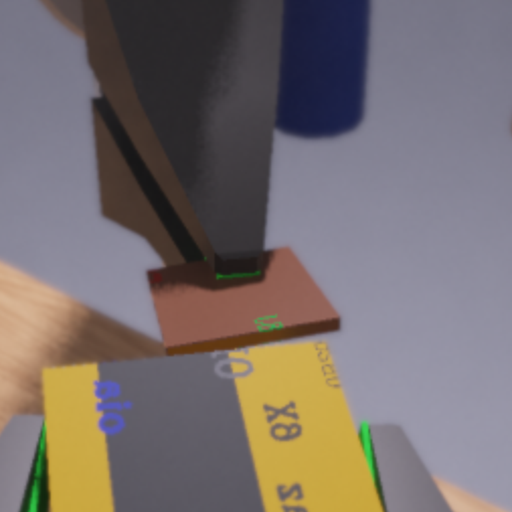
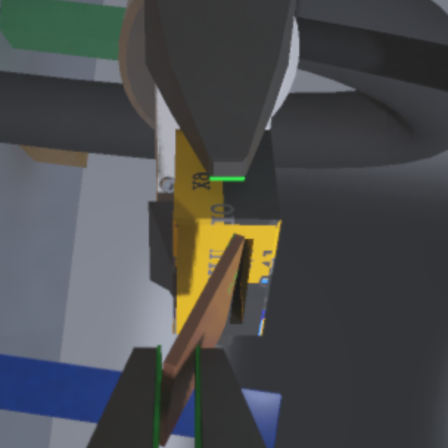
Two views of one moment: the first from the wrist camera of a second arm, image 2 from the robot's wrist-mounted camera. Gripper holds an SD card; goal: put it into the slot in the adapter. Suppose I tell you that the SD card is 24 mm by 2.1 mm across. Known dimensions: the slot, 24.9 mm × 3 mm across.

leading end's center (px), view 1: [254, 339]
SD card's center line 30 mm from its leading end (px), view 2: [168, 400]
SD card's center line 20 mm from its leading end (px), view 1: [230, 288]
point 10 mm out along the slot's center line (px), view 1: [177, 329]
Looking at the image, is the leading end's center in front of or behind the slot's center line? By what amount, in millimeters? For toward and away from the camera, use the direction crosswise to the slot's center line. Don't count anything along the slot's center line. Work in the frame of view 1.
behind, 5 mm
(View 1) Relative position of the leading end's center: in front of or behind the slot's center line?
behind
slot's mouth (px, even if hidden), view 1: [188, 385]
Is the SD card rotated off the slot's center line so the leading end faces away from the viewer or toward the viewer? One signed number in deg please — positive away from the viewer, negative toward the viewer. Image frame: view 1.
-21
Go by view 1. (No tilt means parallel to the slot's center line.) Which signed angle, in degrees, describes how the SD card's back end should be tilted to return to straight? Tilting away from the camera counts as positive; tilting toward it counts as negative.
-21°
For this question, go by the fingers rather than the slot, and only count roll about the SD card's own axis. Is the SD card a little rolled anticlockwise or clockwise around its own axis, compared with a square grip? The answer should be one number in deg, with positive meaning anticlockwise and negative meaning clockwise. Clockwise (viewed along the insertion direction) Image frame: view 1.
-5
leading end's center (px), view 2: [229, 282]
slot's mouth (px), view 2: [240, 284]
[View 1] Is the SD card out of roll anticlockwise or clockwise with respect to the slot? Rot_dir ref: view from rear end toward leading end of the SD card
clockwise
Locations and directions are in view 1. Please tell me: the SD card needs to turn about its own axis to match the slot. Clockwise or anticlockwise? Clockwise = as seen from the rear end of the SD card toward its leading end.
anticlockwise
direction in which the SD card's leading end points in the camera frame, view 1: [0.15, 0.50, -0.85]
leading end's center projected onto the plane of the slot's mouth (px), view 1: [269, 395]
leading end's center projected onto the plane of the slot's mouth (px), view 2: [227, 245]
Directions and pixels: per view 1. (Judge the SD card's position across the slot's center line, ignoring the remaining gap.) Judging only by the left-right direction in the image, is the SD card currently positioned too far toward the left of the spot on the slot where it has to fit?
No
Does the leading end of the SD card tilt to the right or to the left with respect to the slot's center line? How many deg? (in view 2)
right, 21°
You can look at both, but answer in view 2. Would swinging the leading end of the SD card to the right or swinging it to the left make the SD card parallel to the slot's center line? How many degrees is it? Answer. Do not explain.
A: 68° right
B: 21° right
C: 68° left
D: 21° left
D
